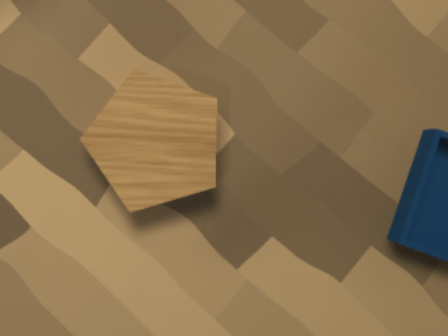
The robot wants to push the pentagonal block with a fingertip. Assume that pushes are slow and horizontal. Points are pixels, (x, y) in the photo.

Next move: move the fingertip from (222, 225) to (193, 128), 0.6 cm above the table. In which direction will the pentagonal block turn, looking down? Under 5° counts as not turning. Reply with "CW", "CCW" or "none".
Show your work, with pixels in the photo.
In the photo, it goes mostly up.
The center of mass is at (154, 141).
The push's line passes right of the center of mass.
Pushing up, right of the center of mass, turns it counterclockwise.
Answer: CCW
